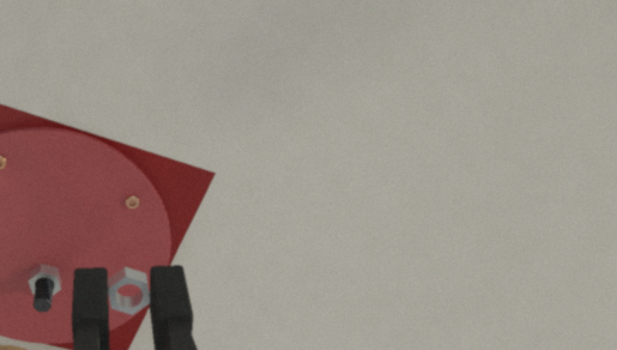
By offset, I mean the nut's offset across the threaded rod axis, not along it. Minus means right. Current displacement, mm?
-24 mm

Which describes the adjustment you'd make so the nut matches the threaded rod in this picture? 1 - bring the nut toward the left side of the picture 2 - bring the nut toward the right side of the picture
1

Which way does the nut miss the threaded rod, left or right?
right

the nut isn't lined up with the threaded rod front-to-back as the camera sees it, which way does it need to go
back, away from the camera

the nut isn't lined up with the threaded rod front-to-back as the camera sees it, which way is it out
forward, toward the camera

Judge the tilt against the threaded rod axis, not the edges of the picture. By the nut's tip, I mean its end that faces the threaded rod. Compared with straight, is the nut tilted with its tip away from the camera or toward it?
It's tilted with its tip away from the camera.

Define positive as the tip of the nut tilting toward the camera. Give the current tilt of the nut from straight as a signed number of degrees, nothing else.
-6.8
